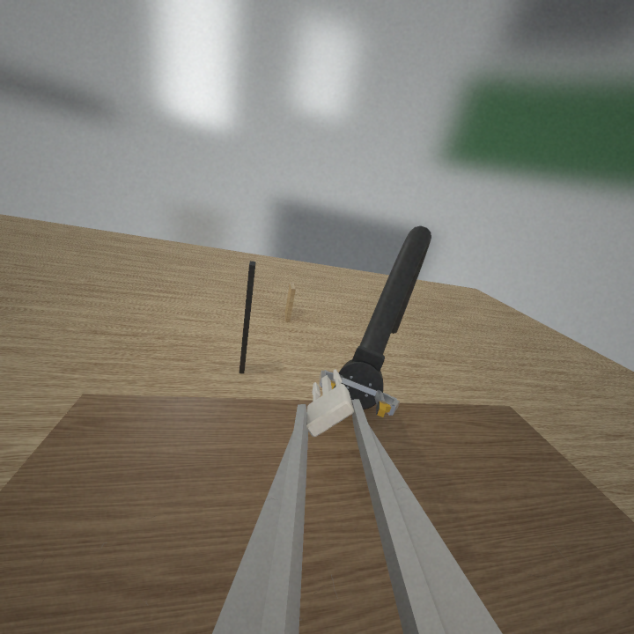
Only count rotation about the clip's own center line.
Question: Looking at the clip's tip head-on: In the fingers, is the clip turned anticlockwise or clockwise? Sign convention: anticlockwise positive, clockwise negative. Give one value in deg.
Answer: -28.9
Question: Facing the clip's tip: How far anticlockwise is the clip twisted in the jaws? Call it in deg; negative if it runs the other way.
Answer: -28.9
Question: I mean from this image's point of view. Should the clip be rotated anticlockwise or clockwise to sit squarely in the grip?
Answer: clockwise
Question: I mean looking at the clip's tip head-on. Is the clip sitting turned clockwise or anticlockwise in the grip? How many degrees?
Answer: clockwise, 28.9 degrees
